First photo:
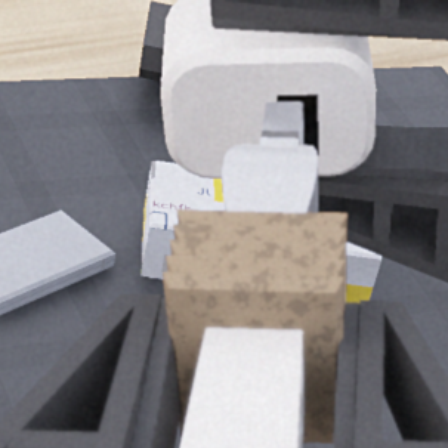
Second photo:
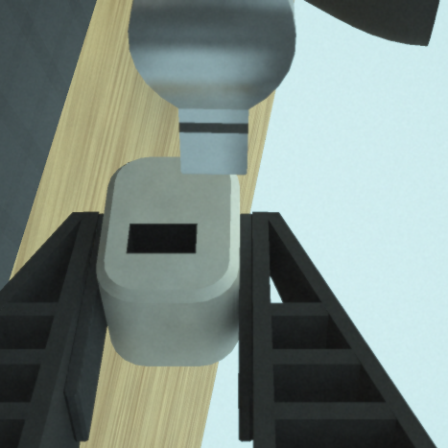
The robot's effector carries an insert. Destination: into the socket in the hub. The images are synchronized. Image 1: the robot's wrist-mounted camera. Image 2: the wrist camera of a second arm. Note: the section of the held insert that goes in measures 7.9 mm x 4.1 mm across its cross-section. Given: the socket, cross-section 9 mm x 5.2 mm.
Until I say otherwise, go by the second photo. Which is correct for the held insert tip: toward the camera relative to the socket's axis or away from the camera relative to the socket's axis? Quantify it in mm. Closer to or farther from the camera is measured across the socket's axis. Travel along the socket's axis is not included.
1.0 mm away
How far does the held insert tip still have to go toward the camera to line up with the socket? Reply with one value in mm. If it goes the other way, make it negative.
1.0
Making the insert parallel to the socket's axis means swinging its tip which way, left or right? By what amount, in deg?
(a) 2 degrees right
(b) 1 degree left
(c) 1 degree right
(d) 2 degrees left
a
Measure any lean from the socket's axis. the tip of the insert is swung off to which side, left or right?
left
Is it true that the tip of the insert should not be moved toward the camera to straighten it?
Yes
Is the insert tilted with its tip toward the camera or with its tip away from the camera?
It's tilted 5° with its tip toward the camera.
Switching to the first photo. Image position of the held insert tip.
(285, 131)
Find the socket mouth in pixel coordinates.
(298, 126)
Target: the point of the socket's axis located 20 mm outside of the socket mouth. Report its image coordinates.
(304, 225)
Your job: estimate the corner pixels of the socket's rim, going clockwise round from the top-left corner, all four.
(276, 95), (318, 93), (319, 156), (278, 157)
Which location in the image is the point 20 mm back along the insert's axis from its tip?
(272, 237)
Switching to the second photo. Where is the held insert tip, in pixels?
(214, 164)
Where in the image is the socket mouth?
(162, 238)
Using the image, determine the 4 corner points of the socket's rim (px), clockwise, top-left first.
(129, 223), (197, 223), (195, 253), (126, 253)
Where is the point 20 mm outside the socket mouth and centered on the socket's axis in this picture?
(148, 122)
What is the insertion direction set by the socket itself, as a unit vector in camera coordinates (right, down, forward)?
[0.00, 0.63, 0.77]
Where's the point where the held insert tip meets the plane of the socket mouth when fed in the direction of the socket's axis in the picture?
(217, 228)
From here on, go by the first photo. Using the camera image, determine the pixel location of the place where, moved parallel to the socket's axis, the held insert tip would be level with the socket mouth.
(282, 75)
